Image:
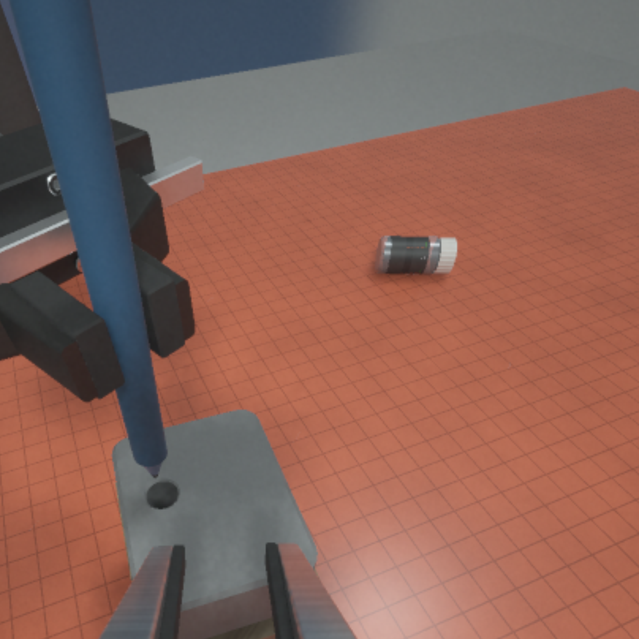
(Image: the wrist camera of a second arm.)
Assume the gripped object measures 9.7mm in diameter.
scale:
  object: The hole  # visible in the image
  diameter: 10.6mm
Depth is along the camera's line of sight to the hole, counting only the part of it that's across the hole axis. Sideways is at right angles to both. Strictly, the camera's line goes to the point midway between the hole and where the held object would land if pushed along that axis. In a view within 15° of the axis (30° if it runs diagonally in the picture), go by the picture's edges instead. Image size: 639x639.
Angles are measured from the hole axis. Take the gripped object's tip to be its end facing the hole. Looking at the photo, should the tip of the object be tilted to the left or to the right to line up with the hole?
To the right.
